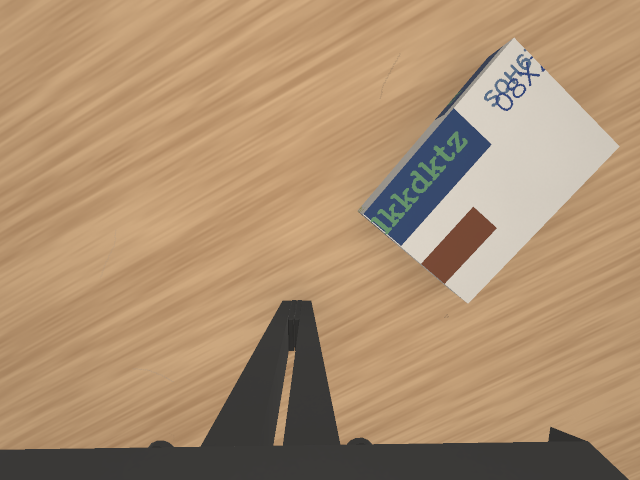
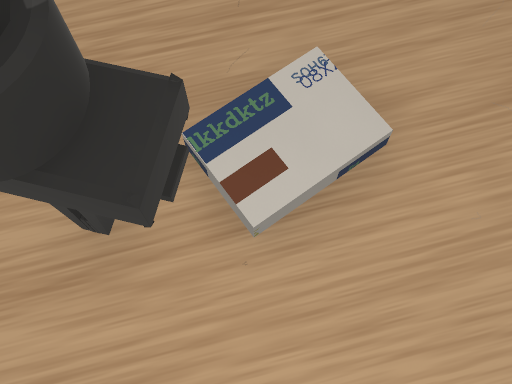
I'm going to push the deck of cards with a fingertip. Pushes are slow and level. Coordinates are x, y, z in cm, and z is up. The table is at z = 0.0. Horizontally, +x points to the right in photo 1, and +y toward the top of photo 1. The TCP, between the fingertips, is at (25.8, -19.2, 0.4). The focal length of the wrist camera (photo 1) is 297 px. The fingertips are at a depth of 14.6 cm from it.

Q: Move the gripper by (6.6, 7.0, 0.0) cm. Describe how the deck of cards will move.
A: It slides, and turns clockwise by about 25° (seen from above).
